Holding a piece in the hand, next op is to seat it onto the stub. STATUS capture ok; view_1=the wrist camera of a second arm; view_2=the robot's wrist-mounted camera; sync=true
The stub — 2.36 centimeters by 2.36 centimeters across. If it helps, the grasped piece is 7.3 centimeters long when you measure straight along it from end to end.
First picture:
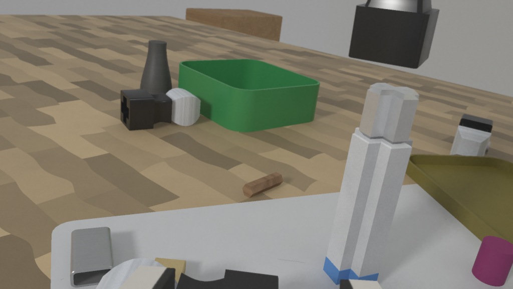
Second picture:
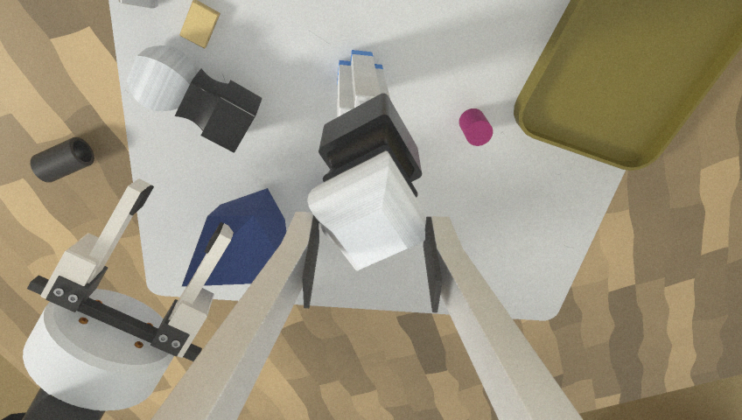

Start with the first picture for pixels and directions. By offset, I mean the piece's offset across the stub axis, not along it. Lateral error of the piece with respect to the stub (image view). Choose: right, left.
Left
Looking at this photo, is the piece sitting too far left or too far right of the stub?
It's sitting too far left.
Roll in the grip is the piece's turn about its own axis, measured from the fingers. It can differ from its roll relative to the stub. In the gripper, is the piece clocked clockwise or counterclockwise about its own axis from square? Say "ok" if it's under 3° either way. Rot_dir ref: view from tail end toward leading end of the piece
counterclockwise
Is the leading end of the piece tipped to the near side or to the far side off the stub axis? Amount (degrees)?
3.0° to the far side
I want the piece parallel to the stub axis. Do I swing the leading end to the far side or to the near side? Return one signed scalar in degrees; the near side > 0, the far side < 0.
3.0
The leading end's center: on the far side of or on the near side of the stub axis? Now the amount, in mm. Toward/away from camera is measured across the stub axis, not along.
5.8 mm to the far side
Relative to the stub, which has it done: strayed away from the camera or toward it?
away
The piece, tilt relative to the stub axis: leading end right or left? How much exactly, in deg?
1.7° right
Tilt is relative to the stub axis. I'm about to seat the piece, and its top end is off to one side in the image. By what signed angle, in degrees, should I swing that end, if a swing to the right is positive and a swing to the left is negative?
1.7°
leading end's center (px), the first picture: [389, 57]
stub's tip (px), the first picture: [394, 88]
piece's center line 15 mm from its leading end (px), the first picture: [395, 24]
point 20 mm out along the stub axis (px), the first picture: [404, 45]
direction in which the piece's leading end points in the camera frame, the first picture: [-0.07, 0.91, 0.41]
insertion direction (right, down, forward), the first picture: [-0.12, 0.92, 0.37]
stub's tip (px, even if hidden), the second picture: [367, 142]
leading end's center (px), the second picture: [371, 138]
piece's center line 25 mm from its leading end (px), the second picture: [370, 165]
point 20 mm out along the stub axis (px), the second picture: [370, 162]
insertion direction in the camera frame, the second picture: [-0.05, -0.54, 0.84]
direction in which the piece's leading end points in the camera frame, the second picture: [0.01, -0.55, 0.84]
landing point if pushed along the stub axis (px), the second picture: [369, 126]
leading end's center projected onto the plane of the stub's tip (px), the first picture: [383, 83]
